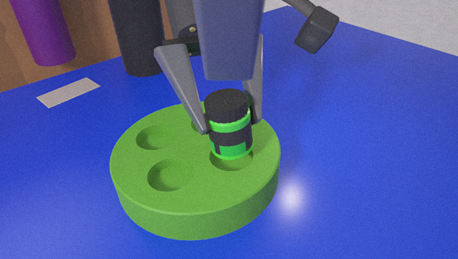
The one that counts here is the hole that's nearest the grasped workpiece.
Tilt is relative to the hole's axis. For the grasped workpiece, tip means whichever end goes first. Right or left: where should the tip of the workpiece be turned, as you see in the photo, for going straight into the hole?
left
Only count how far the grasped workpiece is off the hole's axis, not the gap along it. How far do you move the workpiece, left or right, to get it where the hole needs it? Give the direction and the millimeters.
1.5 mm left
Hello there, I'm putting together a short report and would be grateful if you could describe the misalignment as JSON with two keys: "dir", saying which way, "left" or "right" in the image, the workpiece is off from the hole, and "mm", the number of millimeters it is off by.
{"dir": "right", "mm": 1.5}
